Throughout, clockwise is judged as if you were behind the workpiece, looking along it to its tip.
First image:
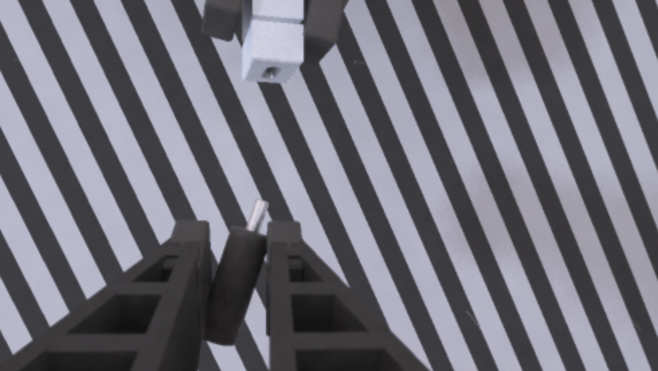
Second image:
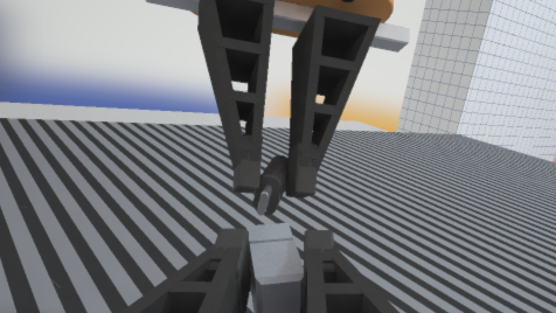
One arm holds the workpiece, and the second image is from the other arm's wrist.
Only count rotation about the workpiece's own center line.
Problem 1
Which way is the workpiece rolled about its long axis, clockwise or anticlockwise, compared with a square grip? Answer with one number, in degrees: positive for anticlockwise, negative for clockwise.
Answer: 4

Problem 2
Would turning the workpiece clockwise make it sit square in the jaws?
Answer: Yes
